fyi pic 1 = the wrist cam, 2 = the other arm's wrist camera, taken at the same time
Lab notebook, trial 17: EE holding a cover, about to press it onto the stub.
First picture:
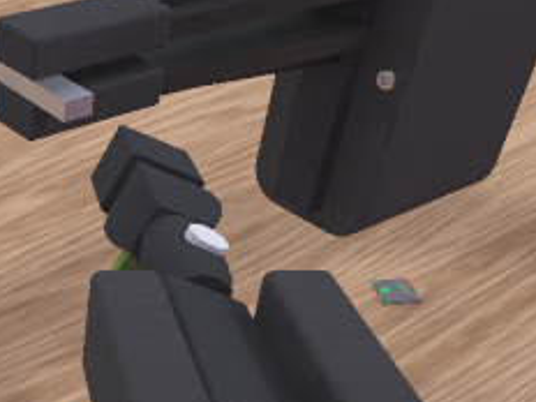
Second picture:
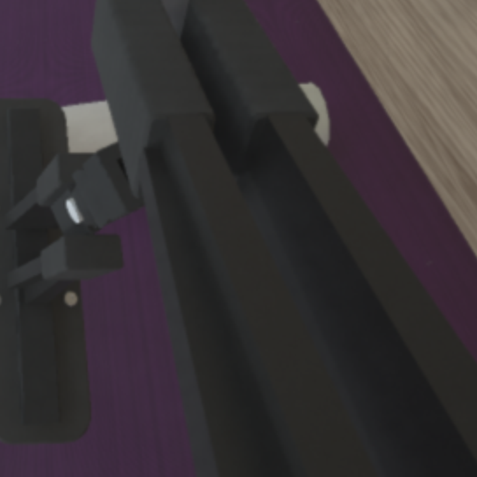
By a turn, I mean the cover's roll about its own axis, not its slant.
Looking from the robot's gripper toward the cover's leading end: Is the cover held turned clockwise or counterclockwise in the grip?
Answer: Clockwise
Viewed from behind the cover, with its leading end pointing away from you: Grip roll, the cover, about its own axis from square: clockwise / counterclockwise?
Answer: Clockwise
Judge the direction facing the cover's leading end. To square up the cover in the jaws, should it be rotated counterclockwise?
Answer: No
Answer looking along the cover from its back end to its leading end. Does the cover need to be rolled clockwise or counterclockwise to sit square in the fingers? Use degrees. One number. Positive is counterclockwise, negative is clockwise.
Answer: 23
